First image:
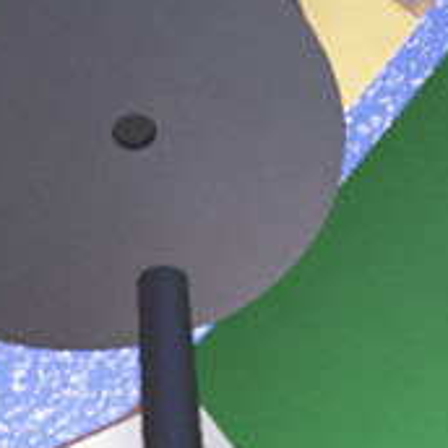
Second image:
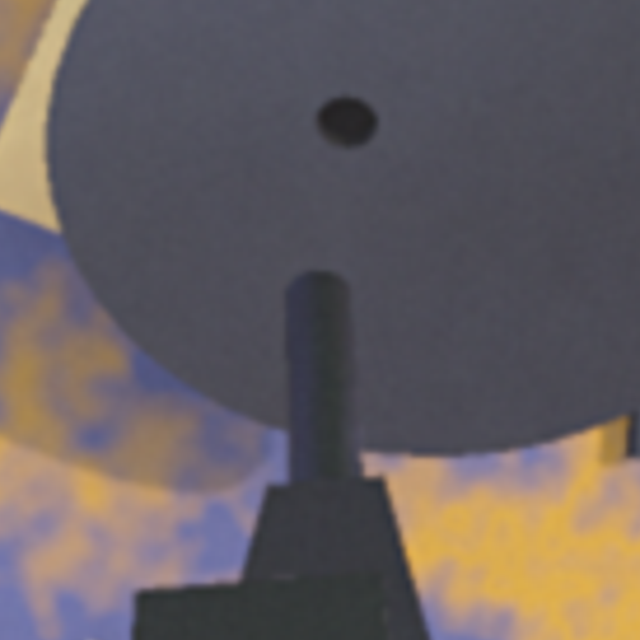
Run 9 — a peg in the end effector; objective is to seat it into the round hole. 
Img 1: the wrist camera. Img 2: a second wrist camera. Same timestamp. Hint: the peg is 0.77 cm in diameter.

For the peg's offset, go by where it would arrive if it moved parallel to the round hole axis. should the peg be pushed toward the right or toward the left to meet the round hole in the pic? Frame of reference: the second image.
toward the right

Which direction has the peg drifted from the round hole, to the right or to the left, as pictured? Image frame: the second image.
It has drifted to the left.

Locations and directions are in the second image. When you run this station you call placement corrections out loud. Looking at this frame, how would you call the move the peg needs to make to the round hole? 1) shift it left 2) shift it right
2

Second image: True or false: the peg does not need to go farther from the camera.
False

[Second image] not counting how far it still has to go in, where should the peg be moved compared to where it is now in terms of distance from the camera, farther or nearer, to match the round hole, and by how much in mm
farther, 2.4 mm

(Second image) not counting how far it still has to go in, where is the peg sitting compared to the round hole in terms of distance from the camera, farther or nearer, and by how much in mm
nearer, 2.4 mm

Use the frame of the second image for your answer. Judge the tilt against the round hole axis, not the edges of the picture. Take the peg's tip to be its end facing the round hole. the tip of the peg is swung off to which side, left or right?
left
